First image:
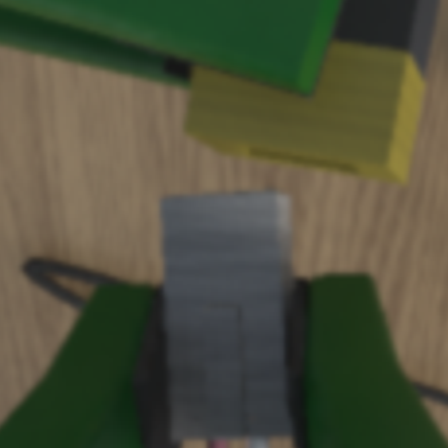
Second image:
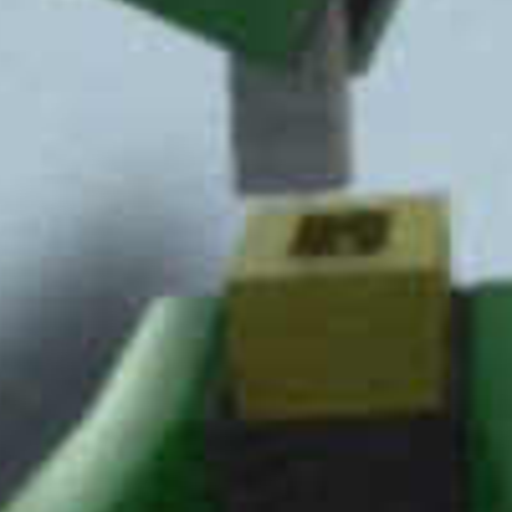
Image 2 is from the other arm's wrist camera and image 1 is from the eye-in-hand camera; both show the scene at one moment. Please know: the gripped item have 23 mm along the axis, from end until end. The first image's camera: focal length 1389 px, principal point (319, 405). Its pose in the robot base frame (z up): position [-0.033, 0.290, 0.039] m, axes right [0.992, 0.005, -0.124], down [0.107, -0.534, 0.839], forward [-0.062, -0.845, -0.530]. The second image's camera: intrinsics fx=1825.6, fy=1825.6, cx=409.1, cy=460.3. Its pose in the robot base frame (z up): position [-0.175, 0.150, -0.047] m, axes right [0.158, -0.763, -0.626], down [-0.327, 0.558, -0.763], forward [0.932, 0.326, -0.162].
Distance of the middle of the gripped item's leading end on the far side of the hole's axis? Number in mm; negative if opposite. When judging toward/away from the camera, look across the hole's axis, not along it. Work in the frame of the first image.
-1

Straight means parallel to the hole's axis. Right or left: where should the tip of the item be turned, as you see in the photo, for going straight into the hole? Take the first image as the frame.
right

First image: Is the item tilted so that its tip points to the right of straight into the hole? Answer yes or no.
no

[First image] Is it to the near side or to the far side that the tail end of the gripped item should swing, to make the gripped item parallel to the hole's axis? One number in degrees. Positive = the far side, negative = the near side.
1.3
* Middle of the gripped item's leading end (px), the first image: (225, 195)
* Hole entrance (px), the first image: (298, 159)
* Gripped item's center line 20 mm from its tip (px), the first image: (235, 401)
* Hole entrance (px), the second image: (341, 233)
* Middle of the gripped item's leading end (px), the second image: (295, 193)
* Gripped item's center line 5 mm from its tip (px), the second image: (292, 120)
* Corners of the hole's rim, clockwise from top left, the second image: (301, 213), (394, 208), (384, 253), (284, 259)
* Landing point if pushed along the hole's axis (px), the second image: (302, 259)
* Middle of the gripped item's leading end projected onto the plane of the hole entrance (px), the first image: (234, 146)

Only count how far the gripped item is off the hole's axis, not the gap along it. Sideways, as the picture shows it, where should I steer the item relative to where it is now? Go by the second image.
Further right

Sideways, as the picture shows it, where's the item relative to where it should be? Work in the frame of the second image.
Too far left
